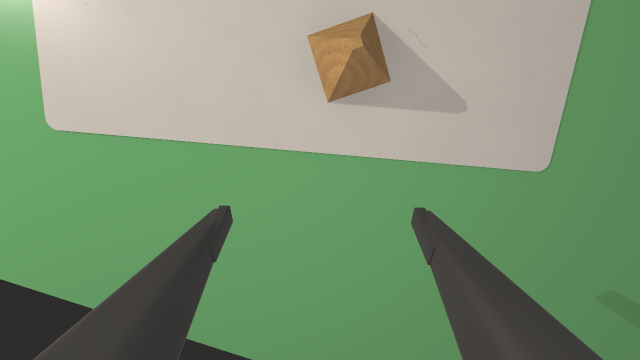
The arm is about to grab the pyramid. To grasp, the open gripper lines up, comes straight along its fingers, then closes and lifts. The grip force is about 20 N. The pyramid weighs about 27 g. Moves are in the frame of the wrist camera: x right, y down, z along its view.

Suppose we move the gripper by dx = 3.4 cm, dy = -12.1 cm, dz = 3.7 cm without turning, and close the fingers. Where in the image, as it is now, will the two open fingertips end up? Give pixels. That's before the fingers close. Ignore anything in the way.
[301, 23] and [444, 23]

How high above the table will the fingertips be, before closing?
2.7 cm

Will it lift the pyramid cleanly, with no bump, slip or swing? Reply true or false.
false
